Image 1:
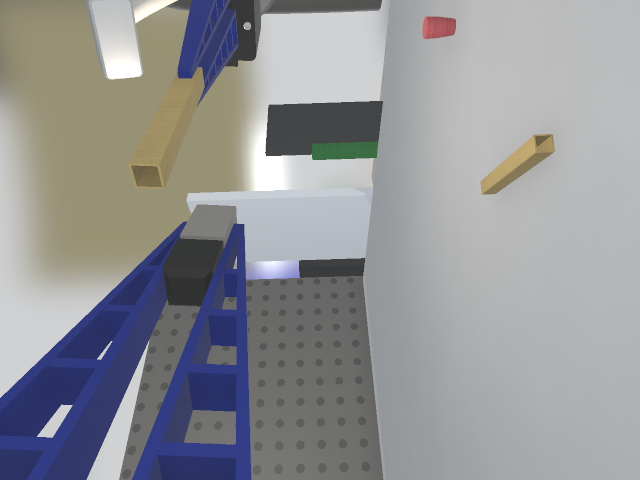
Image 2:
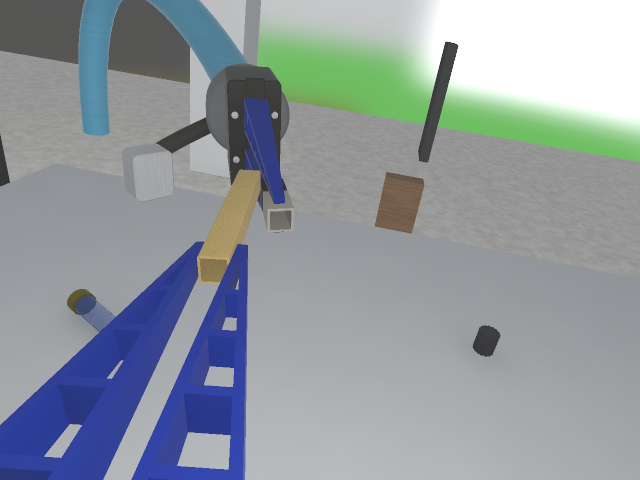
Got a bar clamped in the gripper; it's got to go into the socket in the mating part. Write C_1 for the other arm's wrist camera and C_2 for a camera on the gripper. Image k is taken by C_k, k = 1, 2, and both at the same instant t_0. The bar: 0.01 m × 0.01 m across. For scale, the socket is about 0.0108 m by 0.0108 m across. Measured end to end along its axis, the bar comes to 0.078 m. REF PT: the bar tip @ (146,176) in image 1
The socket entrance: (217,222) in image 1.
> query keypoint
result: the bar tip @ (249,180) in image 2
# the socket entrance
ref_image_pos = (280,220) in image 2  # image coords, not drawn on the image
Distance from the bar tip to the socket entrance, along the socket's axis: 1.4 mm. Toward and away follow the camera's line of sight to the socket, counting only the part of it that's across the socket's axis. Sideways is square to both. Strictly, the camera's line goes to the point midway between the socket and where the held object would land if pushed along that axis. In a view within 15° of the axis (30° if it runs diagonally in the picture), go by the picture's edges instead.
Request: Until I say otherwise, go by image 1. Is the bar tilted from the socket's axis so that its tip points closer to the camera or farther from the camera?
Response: farther

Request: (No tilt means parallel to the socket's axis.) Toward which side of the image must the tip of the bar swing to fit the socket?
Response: Left

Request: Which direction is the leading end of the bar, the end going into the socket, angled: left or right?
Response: right

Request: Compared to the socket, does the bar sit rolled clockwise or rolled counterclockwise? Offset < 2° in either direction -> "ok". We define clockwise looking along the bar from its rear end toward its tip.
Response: ok

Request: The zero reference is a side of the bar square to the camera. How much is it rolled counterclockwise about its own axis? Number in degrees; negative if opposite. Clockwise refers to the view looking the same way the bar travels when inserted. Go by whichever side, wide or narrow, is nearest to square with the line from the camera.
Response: -30
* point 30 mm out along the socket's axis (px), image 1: (232,187)
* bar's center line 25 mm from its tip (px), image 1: (164,137)
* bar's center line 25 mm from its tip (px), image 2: (241,201)
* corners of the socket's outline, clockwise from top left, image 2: (270,211), (291,210), (290,229), (269,230)
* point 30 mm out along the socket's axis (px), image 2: (290,251)
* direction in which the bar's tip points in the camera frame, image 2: [0.01, -0.48, 0.88]
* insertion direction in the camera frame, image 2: [-0.21, -0.50, 0.84]
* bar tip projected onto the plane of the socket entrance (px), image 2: (249,179)
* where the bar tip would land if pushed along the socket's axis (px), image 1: (145,178)
